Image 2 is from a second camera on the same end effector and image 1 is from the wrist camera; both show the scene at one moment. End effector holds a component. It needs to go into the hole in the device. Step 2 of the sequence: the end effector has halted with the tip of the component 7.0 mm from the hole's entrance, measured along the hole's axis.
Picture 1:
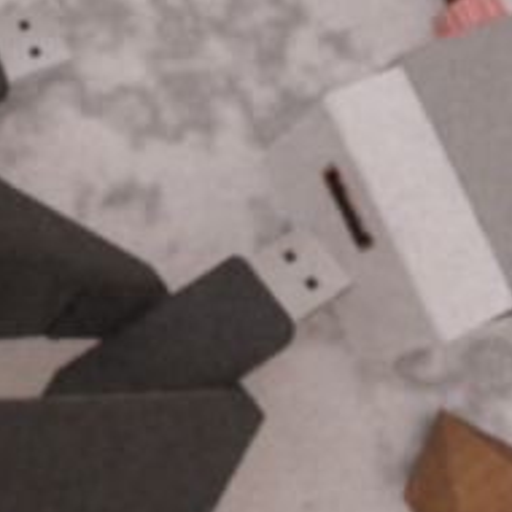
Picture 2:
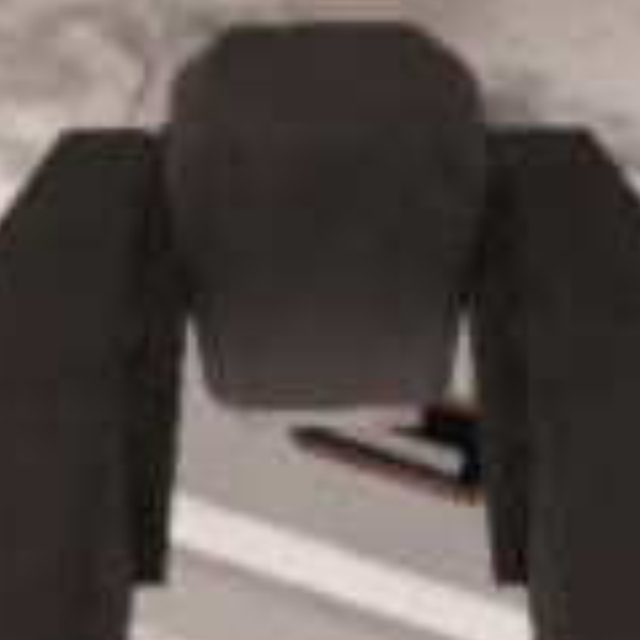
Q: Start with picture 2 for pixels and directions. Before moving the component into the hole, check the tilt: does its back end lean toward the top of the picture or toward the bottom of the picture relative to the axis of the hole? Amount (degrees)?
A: 4° up

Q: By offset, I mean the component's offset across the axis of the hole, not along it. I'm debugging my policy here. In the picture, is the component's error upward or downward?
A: Upward

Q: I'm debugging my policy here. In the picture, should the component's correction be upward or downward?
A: Downward

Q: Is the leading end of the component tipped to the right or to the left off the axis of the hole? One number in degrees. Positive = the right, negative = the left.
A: 6

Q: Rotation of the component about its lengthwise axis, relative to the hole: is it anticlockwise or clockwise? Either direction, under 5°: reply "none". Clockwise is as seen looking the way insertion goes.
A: anticlockwise

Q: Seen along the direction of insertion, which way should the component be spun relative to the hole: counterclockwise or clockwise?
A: It should be spun clockwise.
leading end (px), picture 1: (328, 256)
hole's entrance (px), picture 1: (347, 207)
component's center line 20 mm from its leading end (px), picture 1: (221, 327)
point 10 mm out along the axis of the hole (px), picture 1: (292, 232)
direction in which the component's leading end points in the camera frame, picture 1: [0.78, -0.55, 0.30]
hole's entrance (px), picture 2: (398, 427)
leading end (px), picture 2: (327, 394)
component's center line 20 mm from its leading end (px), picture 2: (326, 294)
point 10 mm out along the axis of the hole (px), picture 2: (420, 395)
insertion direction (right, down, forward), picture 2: [-0.09, 0.46, 0.88]
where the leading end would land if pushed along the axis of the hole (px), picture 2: (316, 416)
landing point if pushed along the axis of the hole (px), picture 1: (365, 238)

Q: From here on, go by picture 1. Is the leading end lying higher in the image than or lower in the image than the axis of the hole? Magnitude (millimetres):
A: 6 mm lower

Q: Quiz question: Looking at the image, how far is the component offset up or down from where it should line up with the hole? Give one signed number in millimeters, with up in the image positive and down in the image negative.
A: -6 mm
